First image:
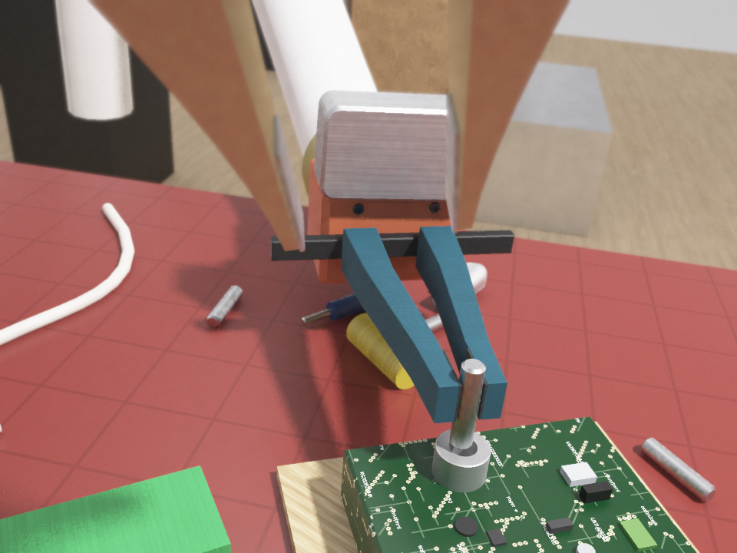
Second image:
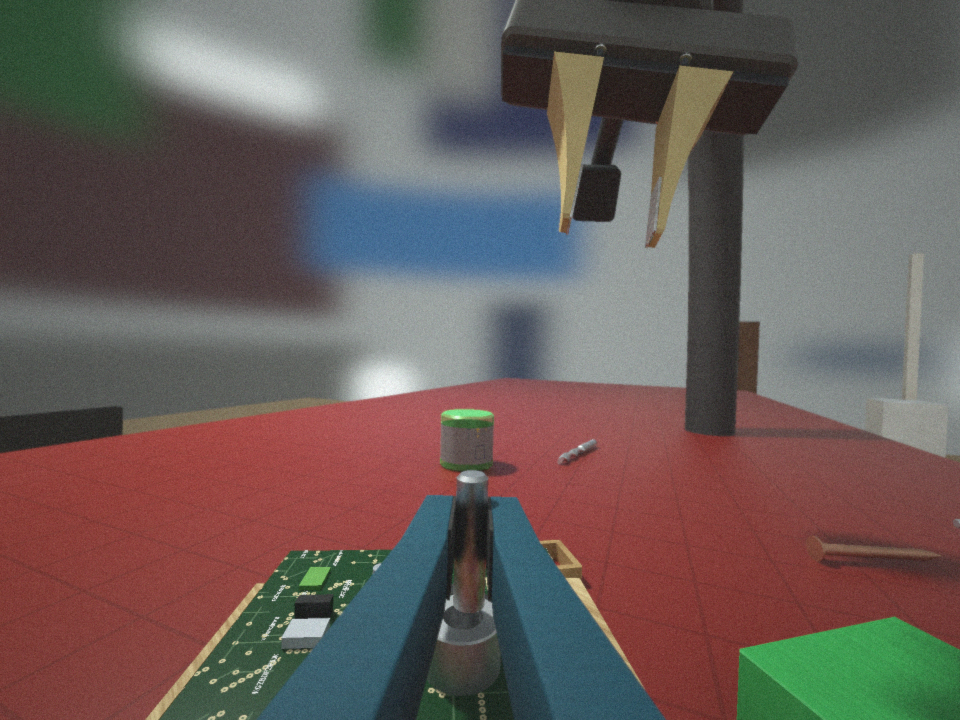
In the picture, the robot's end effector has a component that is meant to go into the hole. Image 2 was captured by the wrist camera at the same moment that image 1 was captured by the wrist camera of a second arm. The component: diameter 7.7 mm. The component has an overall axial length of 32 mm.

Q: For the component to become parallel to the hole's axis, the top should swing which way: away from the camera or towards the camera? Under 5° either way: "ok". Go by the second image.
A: ok

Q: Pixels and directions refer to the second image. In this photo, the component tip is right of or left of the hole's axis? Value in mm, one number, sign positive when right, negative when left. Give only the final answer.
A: 1.3

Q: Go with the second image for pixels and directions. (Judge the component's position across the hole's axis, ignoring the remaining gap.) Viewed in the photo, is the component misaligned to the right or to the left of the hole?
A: Right
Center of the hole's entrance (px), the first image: [463, 446]
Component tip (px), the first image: [460, 443]
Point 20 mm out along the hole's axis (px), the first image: [471, 399]
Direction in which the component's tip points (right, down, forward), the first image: [-0.07, 0.87, 0.49]
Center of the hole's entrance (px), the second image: [462, 616]
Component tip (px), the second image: [468, 607]
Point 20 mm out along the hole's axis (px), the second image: [465, 533]
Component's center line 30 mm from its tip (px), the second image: [472, 483]
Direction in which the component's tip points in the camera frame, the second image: [-0.03, 1.00, 0.02]
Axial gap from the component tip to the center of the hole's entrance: 2.0 mm
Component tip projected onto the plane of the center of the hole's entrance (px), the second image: [468, 615]
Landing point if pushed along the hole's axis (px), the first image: [459, 447]
